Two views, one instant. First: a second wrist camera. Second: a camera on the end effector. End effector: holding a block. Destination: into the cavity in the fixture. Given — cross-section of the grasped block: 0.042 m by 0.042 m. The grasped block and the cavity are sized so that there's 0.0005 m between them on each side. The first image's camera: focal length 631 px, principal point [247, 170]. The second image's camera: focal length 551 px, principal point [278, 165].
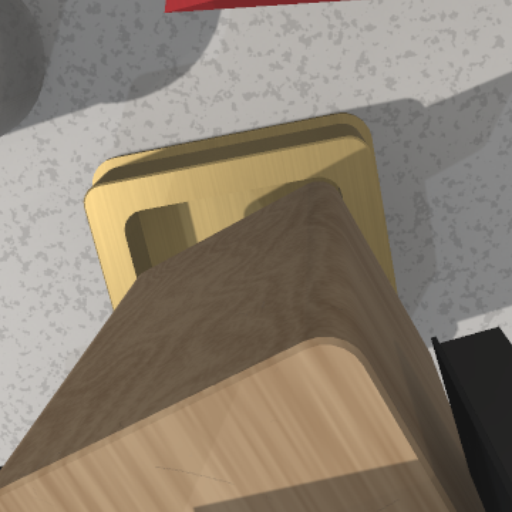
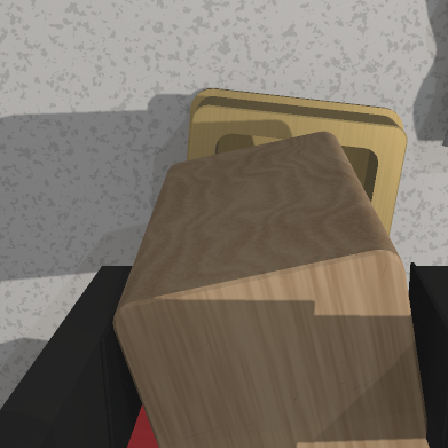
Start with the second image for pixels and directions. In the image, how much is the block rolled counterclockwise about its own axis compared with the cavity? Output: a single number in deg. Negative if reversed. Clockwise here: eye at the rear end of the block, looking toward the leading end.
19
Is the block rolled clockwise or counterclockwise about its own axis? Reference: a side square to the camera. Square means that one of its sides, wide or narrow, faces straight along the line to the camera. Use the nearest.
counterclockwise
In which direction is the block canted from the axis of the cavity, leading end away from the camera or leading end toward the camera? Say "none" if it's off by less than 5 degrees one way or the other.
none
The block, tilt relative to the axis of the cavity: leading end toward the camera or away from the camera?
toward
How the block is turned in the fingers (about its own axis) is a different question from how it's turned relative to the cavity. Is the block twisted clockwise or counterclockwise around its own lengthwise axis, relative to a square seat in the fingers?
counterclockwise
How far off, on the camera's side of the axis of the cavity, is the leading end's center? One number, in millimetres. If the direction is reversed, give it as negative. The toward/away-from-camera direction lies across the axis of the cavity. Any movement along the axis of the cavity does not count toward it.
3
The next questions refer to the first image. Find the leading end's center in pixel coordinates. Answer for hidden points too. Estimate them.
[282, 324]
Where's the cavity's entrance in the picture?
[249, 295]
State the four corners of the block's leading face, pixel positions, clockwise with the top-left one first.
[130, 281], [326, 176], [436, 369], [242, 457]
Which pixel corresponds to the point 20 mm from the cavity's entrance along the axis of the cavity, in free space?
[244, 347]
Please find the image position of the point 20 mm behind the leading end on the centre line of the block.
[276, 383]
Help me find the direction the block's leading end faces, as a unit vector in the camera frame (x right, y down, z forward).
[0.10, -0.21, 0.97]
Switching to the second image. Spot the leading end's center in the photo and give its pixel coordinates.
[267, 224]
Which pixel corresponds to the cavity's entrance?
[289, 217]
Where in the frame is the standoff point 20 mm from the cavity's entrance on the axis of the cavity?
[292, 249]
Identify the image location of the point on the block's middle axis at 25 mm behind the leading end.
[272, 277]
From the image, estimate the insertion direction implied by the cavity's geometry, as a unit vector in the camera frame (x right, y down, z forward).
[-0.02, -0.29, 0.96]
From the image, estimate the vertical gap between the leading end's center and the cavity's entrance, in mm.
11
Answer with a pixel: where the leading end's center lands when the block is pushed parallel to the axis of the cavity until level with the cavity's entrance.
[267, 208]
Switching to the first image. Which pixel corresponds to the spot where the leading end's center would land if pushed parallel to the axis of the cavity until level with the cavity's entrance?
[281, 298]
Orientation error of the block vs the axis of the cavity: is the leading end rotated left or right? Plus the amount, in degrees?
3 degrees right
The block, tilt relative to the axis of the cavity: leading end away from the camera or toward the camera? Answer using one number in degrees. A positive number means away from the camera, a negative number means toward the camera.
2
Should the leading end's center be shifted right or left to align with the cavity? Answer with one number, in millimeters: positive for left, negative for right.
6
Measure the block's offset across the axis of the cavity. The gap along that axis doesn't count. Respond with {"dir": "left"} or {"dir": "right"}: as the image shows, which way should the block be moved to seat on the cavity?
{"dir": "left"}
